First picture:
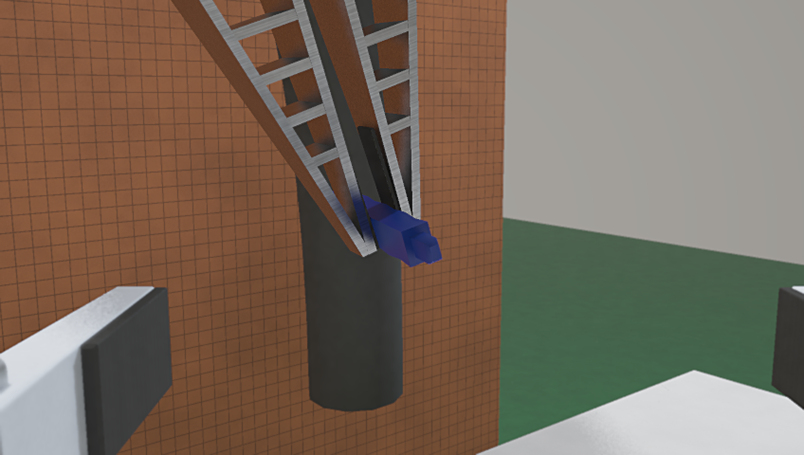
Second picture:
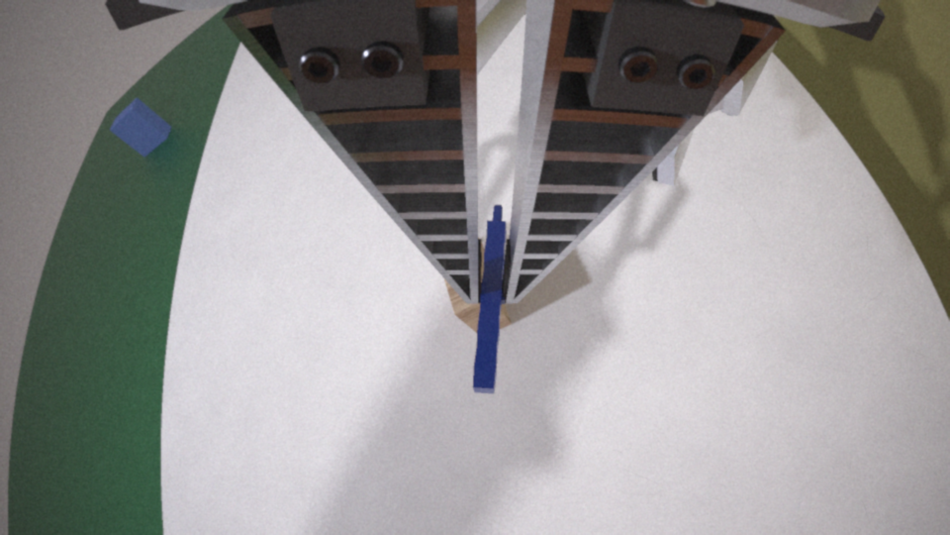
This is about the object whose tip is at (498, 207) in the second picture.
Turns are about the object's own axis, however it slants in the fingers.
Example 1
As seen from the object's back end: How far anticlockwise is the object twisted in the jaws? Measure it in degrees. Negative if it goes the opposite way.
3.3
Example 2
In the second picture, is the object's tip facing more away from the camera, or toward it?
away
